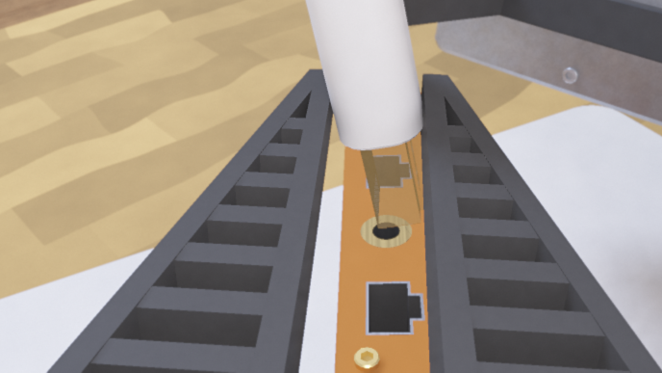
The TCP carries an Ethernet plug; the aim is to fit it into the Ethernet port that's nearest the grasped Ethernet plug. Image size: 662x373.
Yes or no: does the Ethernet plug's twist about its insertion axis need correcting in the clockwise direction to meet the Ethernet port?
No
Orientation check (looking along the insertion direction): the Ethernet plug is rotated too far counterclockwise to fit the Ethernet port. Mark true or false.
False
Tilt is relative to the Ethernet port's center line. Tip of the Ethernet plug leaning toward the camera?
Yes
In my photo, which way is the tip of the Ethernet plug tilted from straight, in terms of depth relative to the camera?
Toward the camera
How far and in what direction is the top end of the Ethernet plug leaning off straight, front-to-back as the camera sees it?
3° away from the camera
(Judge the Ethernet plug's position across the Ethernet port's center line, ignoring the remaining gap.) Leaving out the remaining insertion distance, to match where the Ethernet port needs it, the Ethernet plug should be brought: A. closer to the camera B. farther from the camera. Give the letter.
B
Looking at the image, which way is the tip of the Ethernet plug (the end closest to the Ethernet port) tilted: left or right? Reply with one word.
right
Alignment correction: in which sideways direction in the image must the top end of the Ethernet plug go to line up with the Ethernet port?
Right
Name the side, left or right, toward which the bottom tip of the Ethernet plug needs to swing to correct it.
left
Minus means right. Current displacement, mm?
-2 mm
